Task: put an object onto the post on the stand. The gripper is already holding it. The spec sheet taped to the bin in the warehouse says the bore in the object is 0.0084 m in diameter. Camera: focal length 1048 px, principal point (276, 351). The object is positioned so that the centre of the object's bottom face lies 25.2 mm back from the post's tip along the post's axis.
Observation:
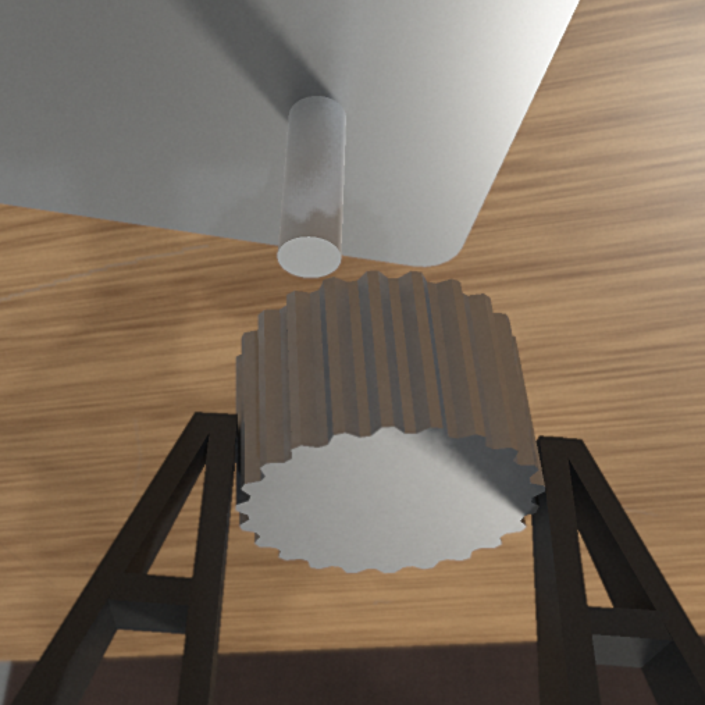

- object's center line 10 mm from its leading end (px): (382, 444)
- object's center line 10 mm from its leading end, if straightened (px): (374, 446)
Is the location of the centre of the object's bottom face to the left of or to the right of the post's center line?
right
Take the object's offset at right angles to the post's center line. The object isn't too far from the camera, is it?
No, it isn't.
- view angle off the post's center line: 50.2°
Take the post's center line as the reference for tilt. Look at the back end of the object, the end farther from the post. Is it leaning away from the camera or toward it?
Toward it
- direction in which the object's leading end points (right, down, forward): [-0.02, -0.81, 0.59]
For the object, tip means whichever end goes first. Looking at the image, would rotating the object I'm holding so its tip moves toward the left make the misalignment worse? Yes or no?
Yes
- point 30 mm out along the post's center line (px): (297, 465)
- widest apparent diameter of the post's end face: 64 px
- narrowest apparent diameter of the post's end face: 41 px
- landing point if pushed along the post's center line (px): (376, 181)
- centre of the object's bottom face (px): (375, 361)
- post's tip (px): (309, 257)
